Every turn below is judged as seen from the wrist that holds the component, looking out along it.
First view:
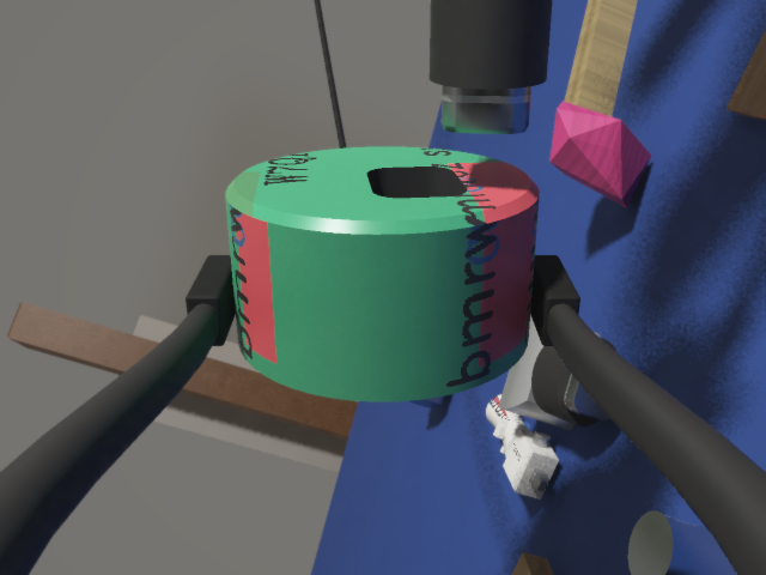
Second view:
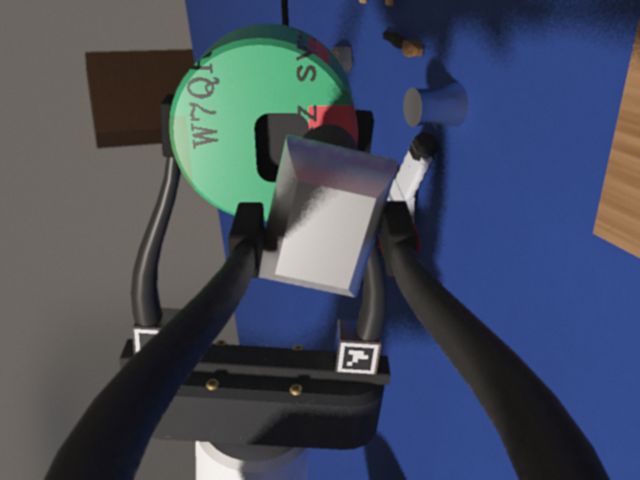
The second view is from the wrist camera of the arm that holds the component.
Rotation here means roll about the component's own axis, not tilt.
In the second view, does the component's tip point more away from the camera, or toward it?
away

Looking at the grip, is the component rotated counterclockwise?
no

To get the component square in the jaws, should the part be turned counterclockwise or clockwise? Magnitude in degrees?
14 degrees counterclockwise
